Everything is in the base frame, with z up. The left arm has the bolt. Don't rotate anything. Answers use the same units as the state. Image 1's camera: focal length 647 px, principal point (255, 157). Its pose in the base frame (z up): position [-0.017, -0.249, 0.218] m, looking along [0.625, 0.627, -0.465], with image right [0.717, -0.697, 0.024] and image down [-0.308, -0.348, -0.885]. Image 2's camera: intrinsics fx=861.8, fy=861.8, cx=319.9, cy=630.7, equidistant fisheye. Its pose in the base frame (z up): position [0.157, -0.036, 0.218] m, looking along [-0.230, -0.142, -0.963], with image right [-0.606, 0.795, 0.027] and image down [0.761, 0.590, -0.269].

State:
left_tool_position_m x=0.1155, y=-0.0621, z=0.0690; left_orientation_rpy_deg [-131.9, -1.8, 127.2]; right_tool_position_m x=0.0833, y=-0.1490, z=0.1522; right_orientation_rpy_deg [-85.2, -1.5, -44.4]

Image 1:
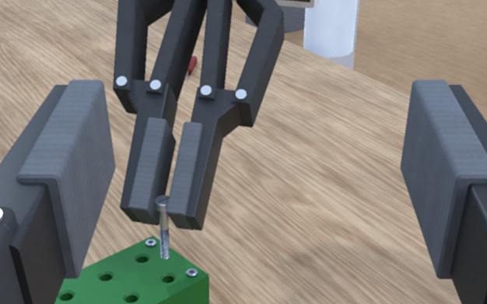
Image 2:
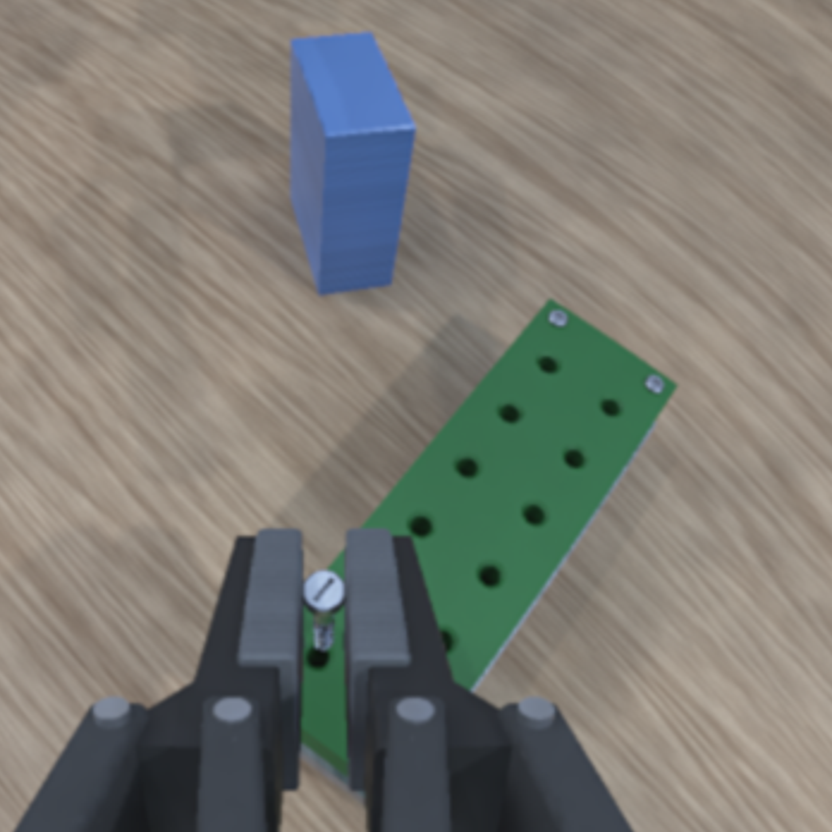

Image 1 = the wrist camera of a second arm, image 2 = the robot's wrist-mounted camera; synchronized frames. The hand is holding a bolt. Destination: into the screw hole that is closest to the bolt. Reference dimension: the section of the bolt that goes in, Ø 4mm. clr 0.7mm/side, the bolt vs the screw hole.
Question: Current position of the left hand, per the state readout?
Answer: x=0.1155, y=-0.0621, z=0.0690
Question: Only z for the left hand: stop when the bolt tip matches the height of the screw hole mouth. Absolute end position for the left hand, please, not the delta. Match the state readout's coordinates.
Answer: x=0.1155, y=-0.0621, z=0.0570
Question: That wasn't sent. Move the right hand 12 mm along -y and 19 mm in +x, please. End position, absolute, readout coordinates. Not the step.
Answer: x=0.1023, y=-0.1610, z=0.1522
